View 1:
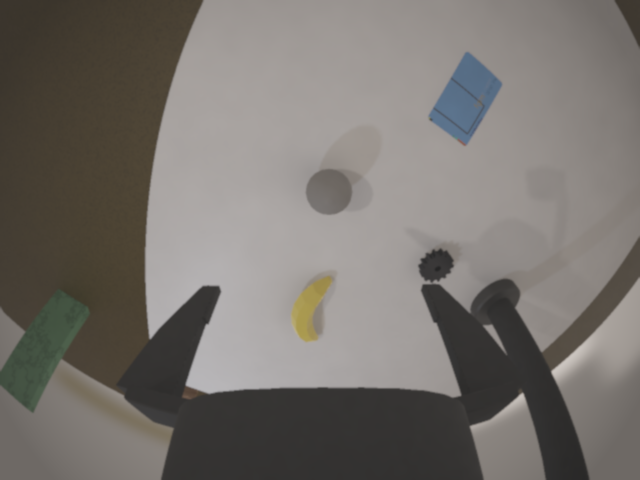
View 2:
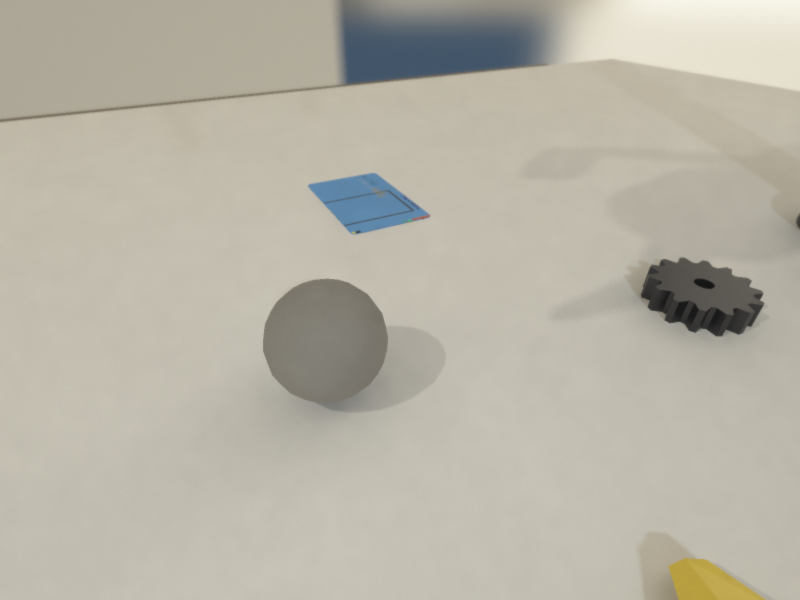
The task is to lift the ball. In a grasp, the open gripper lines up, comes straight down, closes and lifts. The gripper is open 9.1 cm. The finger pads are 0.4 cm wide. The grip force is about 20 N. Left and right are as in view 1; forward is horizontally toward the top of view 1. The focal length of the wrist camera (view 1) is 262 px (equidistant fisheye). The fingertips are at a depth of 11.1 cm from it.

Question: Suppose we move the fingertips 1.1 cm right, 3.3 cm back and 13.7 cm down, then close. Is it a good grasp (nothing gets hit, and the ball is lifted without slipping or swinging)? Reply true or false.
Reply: false
